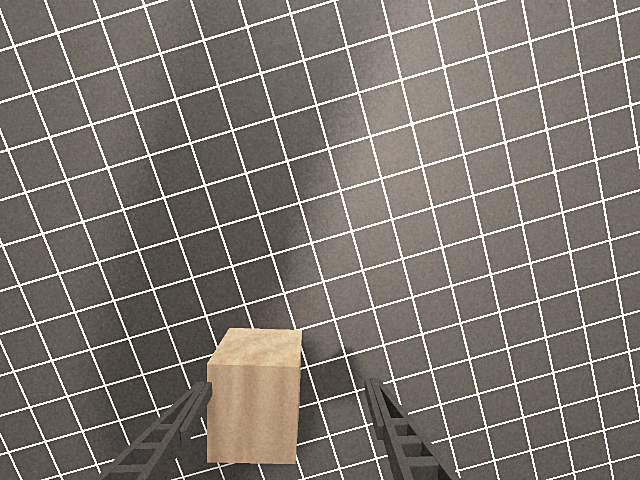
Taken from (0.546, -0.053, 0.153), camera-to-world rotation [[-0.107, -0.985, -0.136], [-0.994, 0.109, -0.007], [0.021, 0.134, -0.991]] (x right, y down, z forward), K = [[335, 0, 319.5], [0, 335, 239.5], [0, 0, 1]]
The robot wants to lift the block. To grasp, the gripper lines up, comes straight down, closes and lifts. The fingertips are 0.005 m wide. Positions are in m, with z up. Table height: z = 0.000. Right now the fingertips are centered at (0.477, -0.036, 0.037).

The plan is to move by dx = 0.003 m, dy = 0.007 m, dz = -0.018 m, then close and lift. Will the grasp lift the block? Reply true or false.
true

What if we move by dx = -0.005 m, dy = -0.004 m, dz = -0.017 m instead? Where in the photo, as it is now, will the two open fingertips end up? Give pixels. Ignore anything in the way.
(235, 375) and (368, 372)

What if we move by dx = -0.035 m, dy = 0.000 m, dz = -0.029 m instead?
(242, 422) and (361, 419)

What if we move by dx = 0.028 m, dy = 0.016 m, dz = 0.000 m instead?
(155, 321) and (312, 317)

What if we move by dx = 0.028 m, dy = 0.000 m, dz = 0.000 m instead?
(200, 315) and (357, 312)
